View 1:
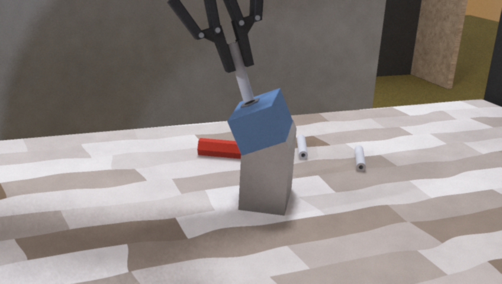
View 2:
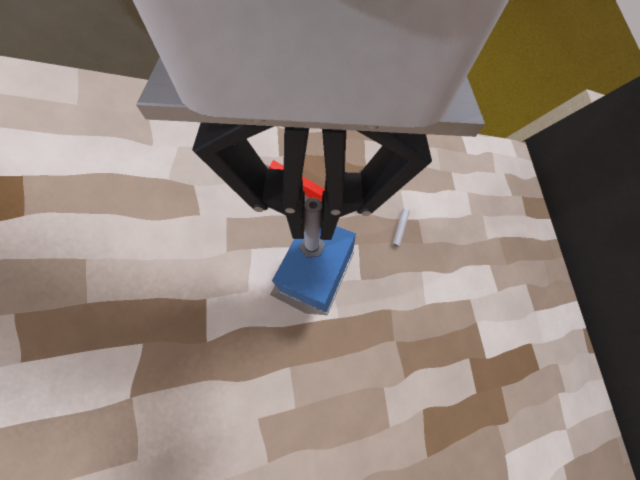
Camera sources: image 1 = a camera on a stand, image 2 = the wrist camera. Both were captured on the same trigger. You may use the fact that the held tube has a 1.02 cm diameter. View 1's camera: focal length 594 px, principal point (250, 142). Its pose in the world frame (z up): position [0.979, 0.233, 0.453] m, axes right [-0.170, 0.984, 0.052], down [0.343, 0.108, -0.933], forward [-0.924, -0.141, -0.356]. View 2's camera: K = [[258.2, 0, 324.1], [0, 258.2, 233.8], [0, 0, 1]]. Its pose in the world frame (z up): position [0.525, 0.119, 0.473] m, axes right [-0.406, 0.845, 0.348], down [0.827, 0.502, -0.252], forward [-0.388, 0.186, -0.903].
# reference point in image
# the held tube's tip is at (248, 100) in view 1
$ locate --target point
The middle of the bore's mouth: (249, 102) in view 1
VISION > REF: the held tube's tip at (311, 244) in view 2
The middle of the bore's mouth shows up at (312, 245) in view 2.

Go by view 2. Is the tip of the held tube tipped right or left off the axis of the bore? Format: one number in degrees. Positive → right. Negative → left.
-6

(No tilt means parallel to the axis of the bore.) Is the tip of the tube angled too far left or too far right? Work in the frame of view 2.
Too far left
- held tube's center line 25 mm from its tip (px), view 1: (241, 74)
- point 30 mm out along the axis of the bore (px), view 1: (237, 72)
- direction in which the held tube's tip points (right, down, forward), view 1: [0.28, 0.93, 0.25]
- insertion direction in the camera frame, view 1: [0.37, 0.89, 0.26]
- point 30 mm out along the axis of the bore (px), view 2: (308, 227)
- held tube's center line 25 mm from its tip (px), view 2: (312, 229)
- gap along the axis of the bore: 2.2 mm
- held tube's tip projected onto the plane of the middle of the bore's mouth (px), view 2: (312, 245)
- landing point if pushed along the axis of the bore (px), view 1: (249, 102)

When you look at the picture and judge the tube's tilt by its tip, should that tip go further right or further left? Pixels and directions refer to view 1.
The tip should go further right.

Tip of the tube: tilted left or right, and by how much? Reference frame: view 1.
Left by 6°
